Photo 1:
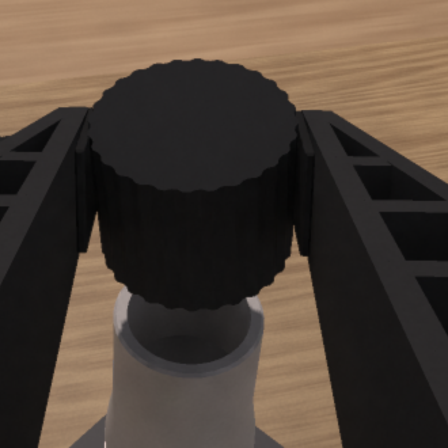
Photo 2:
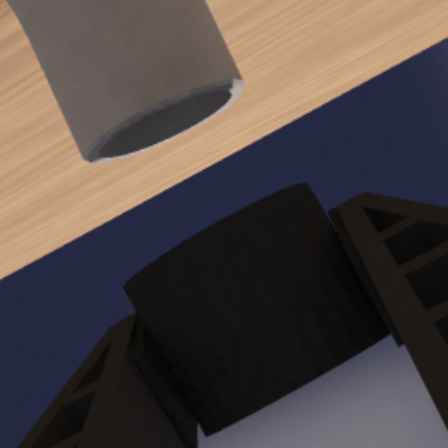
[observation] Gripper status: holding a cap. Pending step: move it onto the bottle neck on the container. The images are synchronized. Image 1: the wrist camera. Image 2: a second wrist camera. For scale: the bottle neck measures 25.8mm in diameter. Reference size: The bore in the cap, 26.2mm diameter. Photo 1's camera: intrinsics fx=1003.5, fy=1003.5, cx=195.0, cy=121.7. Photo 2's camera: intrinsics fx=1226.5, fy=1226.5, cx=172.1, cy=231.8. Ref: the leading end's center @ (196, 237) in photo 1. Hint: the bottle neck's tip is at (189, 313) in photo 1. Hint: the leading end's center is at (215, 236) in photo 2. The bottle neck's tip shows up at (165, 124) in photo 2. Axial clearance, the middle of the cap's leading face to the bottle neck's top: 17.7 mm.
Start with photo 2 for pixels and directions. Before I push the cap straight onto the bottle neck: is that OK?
No. Tilt the cap's rear end 5° left, pivoting on its leading end. Move the cap 0.9 mm toward the camera. Then guide it straight on.
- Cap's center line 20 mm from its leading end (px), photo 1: (193, 141)
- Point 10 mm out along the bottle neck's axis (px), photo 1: (192, 273)
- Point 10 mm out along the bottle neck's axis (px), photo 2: (194, 187)
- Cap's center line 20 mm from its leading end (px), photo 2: (285, 358)
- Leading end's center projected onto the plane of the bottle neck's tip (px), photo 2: (164, 126)
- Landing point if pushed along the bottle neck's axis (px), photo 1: (191, 309)
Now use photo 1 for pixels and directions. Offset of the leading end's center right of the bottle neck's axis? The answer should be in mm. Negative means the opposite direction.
+0.3
